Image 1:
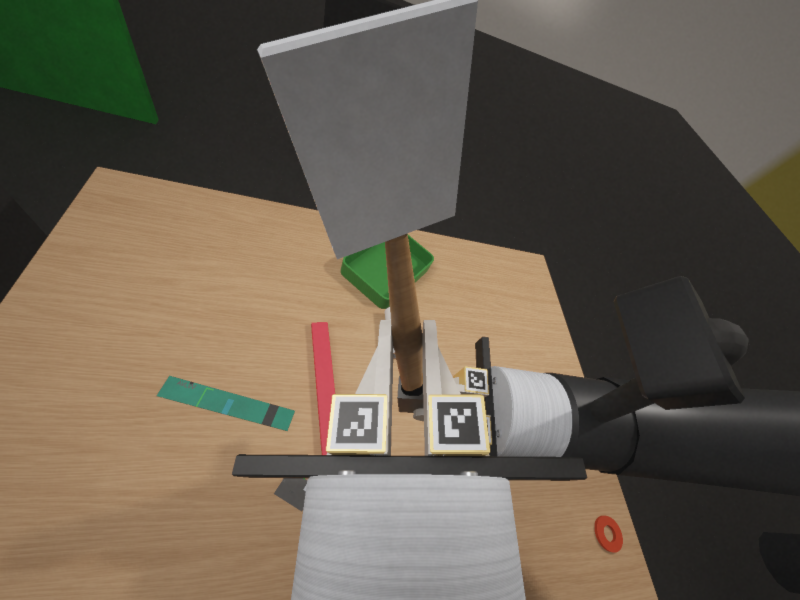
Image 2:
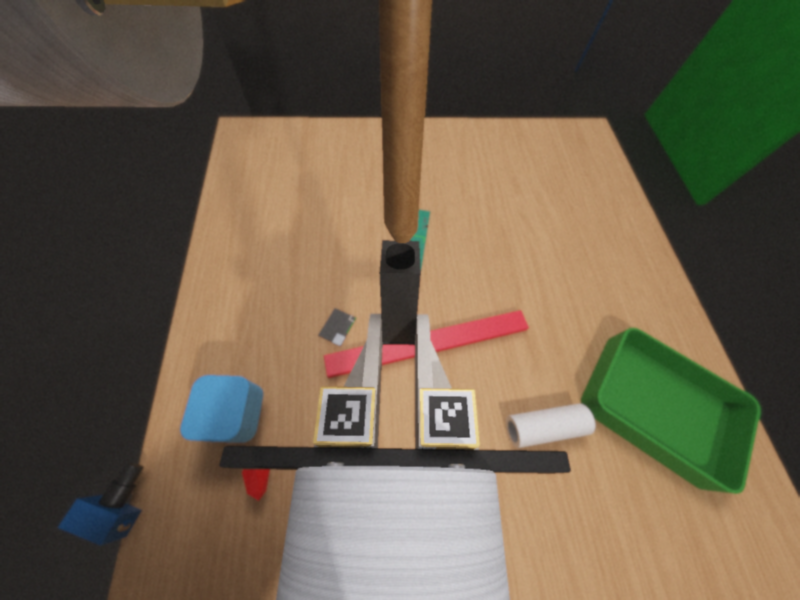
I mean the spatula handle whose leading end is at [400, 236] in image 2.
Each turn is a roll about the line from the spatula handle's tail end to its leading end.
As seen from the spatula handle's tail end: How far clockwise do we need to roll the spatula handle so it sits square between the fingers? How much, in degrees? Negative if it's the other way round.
24.2
